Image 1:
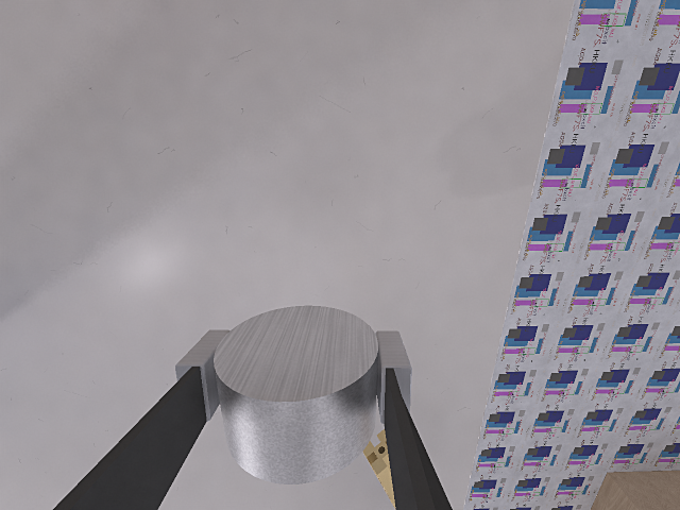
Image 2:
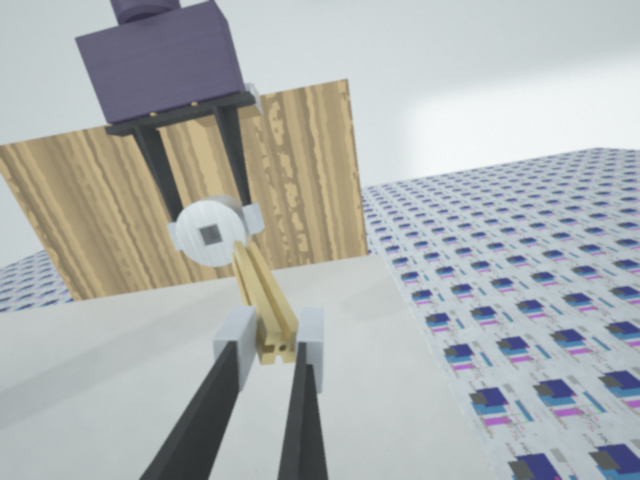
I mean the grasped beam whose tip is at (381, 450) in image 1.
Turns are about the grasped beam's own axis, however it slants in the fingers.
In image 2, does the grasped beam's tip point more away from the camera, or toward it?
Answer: away
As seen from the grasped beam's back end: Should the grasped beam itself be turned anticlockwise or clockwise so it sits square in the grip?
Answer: anticlockwise
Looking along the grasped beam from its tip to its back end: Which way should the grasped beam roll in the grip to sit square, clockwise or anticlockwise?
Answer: clockwise
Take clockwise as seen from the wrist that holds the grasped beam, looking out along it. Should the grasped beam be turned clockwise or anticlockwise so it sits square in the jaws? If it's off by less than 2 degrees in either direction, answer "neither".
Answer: anticlockwise
